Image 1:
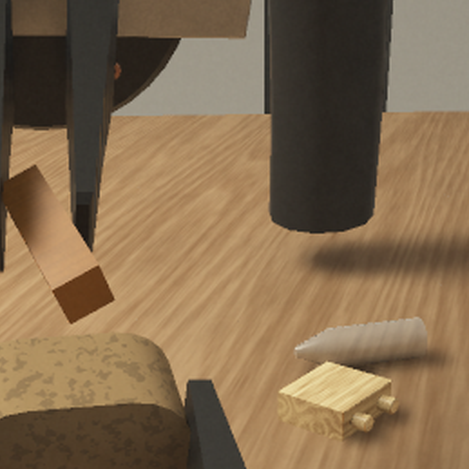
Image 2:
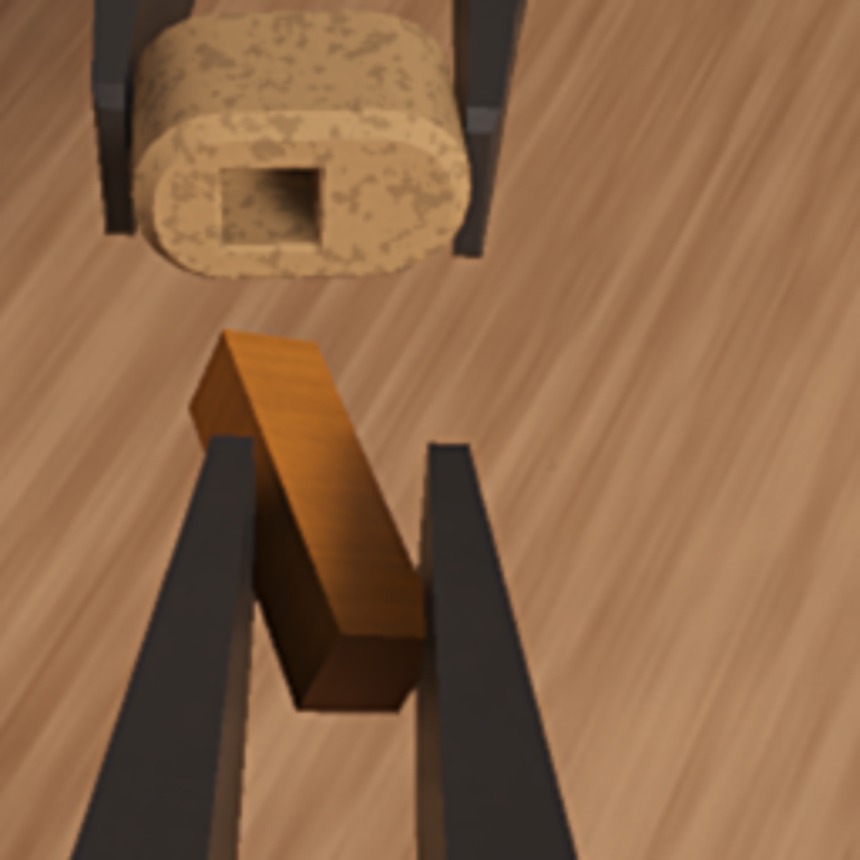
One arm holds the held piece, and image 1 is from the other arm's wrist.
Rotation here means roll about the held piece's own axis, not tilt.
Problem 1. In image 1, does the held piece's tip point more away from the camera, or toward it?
toward
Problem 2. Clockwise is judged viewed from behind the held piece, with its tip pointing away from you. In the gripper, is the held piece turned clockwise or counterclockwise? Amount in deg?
clockwise, 22.4 deg
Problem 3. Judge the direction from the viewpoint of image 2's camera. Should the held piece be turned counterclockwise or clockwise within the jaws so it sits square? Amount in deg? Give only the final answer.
counterclockwise, 22.4 deg
